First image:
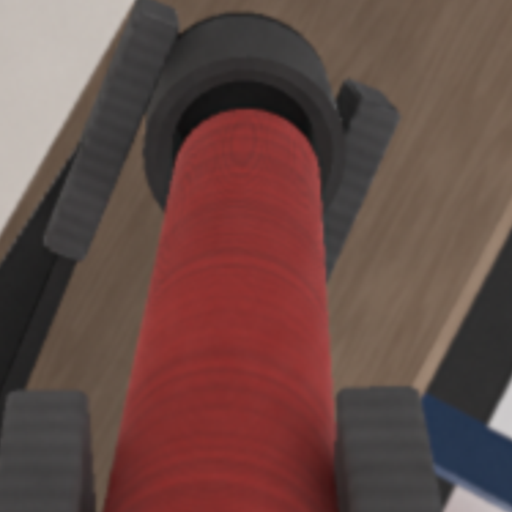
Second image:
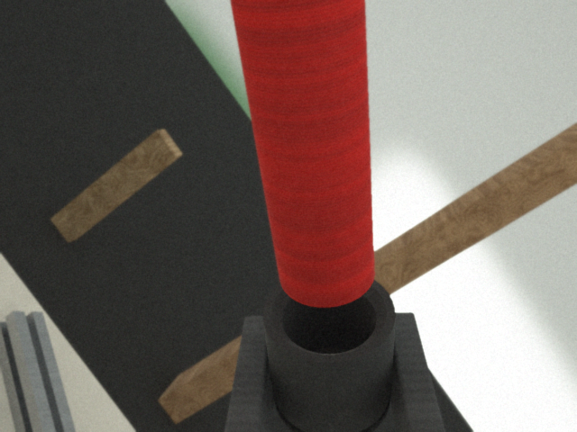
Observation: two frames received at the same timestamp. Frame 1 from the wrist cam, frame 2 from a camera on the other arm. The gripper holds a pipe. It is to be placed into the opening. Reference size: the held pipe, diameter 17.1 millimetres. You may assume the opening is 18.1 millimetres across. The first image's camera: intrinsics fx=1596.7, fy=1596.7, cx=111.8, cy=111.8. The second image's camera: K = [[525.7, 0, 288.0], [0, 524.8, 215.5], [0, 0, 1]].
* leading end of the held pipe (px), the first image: x=246, y=178
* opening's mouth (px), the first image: x=244, y=155
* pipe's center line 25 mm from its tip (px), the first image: x=240, y=257
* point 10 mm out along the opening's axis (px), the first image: x=246, y=181
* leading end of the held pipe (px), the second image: x=326, y=272
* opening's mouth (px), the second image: x=328, y=310
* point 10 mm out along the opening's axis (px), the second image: x=326, y=269
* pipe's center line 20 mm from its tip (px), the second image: x=316, y=178
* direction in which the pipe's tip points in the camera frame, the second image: [0.12, 0.81, 0.58]
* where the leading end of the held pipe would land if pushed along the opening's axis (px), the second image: x=328, y=309
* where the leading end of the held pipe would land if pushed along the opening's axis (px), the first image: x=244, y=154
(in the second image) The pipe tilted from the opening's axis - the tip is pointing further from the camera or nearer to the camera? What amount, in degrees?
1° further
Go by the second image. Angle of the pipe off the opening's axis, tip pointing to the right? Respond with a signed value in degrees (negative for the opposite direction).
+3
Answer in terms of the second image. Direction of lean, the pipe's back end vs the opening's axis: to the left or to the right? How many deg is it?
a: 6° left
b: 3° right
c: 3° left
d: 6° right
c
